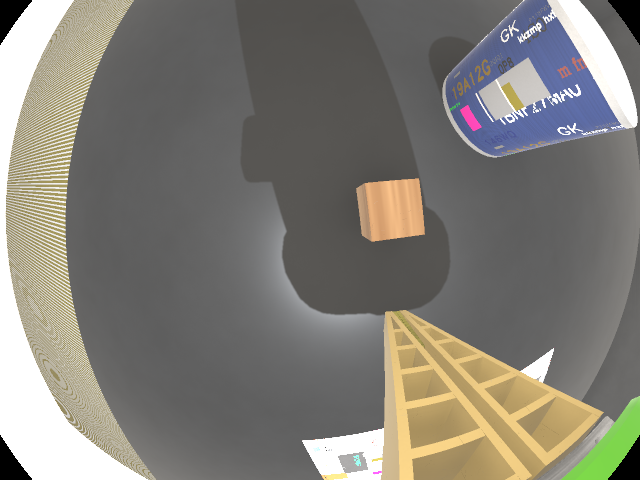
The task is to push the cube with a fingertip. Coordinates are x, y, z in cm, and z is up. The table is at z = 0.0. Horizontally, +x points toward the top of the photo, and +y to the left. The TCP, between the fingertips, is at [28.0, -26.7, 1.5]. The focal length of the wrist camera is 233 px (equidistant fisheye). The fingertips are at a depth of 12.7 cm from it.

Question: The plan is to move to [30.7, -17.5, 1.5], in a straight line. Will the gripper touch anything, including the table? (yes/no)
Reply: no
